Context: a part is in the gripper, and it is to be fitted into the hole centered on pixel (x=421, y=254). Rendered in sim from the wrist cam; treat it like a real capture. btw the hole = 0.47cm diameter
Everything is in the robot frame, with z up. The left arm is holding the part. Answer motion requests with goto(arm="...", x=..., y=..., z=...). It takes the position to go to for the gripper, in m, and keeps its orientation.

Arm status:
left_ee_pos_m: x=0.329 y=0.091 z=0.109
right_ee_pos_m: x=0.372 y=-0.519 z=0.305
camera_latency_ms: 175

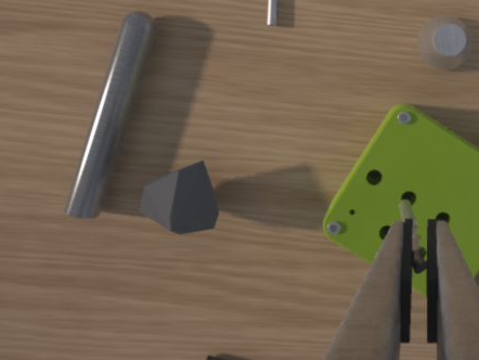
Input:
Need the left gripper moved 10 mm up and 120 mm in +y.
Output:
goto(arm="left", x=0.329, y=0.211, z=0.119)
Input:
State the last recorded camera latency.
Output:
175 ms
